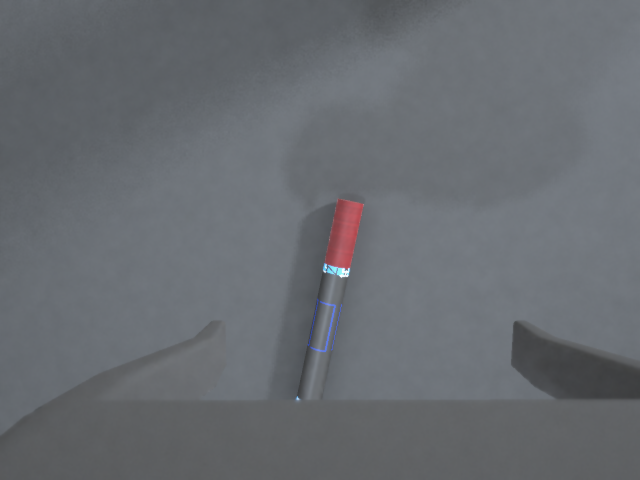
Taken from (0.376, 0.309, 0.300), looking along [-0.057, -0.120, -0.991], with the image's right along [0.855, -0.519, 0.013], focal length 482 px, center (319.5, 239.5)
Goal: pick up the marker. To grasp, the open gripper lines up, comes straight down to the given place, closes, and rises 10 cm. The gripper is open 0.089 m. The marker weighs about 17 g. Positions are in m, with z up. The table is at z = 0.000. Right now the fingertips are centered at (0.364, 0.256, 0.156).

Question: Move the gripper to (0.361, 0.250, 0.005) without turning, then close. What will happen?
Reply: It's held firmly, and lifts cleanly.

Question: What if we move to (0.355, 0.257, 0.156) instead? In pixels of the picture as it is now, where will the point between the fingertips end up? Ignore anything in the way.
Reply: (344, 355)

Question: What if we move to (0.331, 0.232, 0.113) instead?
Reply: (317, 395)

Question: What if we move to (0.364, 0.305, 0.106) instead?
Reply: (293, 200)

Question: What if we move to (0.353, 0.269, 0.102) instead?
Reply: (315, 286)

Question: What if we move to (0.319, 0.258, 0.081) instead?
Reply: (265, 333)
